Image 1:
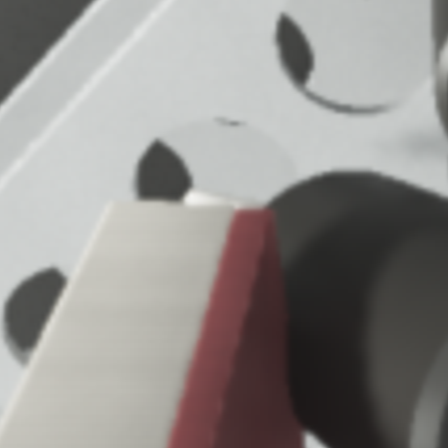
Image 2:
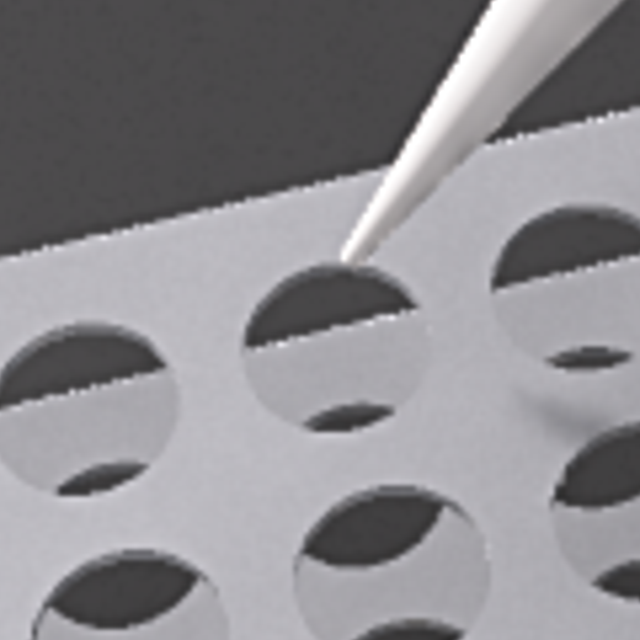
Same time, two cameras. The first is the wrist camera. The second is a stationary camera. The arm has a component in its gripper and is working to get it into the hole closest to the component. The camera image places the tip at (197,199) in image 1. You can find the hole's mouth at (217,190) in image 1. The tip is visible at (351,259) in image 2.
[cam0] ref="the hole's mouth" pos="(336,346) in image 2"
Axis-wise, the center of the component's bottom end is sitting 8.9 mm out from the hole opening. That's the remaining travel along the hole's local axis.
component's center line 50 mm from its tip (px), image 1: (331,282)
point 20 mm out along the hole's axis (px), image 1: (197,300)
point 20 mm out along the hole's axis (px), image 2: (320,241)
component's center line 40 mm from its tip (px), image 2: (548,5)
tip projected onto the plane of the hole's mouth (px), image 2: (358,305)
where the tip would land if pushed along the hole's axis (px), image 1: (206,154)
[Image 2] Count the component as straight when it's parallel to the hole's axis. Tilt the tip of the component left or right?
Right
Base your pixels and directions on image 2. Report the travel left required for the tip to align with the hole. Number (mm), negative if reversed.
+2.6
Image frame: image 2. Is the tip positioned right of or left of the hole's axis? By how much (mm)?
right, 2.6 mm
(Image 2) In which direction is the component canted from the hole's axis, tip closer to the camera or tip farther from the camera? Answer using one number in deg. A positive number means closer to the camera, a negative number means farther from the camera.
+5
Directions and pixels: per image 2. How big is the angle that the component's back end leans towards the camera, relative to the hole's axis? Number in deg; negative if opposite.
-5
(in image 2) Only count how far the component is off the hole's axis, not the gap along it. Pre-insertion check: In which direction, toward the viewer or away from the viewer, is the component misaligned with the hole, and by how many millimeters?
Away from the viewer, 4.0 mm
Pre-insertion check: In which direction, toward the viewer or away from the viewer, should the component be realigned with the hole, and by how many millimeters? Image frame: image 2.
Toward the viewer, 4.0 mm
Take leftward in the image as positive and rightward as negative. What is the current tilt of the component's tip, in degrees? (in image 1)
13°
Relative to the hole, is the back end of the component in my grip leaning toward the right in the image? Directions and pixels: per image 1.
Yes
